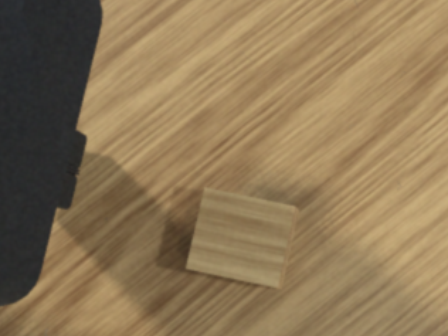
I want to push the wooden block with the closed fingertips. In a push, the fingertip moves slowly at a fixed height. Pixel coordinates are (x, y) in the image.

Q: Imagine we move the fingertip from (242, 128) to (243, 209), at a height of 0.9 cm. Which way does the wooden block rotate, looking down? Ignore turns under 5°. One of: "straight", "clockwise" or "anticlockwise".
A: straight
